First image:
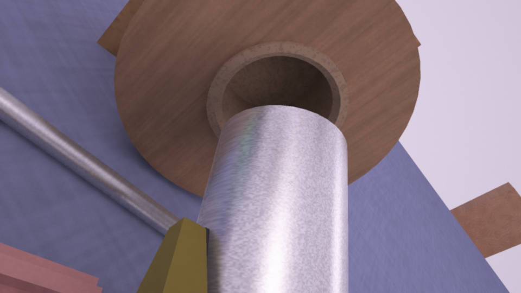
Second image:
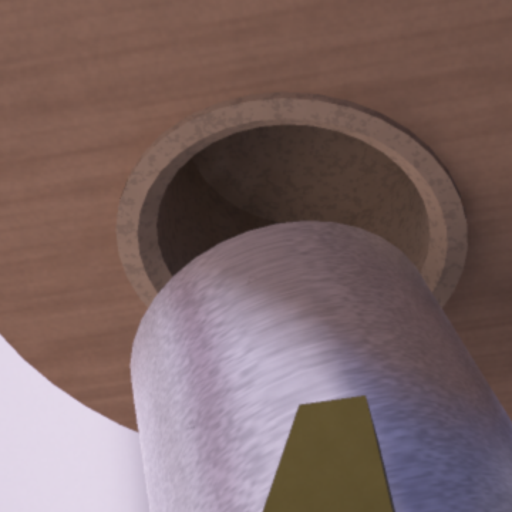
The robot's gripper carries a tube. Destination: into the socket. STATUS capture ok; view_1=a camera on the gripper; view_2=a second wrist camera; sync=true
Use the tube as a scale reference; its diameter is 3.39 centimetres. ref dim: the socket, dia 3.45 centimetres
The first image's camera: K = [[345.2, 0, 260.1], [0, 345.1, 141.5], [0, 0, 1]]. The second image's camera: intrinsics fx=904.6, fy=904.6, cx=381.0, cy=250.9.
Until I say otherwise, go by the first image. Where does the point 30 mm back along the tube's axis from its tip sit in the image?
[267, 260]
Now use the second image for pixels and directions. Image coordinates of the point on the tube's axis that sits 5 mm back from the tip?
[299, 382]
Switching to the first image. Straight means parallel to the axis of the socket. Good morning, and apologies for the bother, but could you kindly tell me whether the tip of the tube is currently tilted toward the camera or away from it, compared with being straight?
Toward
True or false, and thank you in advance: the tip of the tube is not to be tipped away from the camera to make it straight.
False
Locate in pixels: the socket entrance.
[277, 110]
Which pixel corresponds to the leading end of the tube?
[282, 148]
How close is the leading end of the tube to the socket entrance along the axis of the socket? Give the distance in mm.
17.7 mm
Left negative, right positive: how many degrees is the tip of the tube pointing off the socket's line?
12°
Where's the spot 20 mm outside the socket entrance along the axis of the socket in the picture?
[283, 154]
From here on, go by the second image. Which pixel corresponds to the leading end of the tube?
[289, 353]
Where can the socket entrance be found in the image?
[294, 250]
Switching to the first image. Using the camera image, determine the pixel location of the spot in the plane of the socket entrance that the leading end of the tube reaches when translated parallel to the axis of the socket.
[277, 110]
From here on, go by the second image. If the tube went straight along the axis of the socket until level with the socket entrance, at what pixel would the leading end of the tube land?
[295, 250]
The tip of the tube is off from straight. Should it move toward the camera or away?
toward
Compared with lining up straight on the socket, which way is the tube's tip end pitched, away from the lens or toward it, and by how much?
Away from the lens, 7°
